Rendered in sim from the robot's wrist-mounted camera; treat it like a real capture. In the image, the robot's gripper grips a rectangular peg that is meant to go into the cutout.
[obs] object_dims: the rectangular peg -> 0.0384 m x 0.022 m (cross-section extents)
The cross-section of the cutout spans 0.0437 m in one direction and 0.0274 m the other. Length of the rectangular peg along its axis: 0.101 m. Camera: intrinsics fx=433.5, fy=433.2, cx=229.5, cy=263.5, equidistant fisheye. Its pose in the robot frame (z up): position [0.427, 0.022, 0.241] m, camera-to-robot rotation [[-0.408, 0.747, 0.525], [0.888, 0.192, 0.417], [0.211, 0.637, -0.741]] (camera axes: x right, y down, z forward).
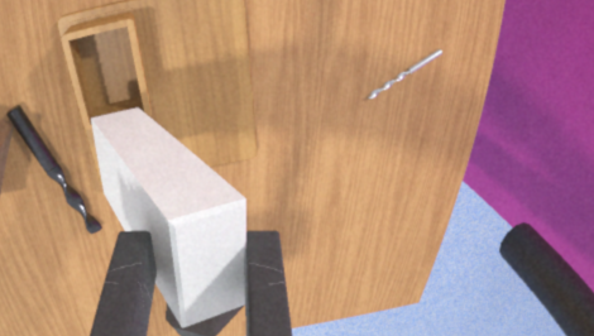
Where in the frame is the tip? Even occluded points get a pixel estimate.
x=119, y=150

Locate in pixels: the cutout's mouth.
x=107, y=77

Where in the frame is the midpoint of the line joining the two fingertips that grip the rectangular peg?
x=199, y=250

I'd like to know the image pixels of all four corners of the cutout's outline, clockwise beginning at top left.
x=68, y=40, x=127, y=26, x=144, y=112, x=90, y=125

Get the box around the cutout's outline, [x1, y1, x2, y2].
[68, 26, 144, 125]

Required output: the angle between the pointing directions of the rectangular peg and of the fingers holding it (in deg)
28

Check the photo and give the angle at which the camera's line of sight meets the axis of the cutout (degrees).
15

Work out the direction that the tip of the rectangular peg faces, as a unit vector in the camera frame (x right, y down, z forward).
[-0.46, -0.54, 0.70]

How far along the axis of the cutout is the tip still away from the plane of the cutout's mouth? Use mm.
16 mm

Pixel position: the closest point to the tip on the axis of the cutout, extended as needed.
x=105, y=86

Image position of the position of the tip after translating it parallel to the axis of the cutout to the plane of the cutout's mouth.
x=119, y=137

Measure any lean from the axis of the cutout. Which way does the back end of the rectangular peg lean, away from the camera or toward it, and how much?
Toward the camera, 6 degrees.

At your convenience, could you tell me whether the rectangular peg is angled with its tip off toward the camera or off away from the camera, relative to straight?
Away

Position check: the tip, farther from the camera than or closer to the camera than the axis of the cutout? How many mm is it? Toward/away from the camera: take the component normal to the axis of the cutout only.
31 mm farther

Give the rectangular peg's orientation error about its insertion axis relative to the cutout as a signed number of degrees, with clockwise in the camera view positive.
6°

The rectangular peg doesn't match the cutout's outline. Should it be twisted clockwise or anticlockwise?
anticlockwise

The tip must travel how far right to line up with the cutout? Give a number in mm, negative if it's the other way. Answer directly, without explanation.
-8

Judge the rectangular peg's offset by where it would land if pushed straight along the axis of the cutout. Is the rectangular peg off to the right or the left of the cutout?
It's off to the right.

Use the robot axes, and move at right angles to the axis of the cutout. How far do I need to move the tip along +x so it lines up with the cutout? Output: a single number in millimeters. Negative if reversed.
-28

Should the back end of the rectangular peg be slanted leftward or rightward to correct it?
It should be slanted leftward.

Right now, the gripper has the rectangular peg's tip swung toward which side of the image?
Left

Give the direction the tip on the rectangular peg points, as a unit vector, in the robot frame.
[0.16, -0.22, -0.96]

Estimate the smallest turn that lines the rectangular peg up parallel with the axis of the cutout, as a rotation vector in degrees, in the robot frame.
[13, 9, 0]

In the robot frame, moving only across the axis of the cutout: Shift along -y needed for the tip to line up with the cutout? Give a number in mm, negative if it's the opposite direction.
16
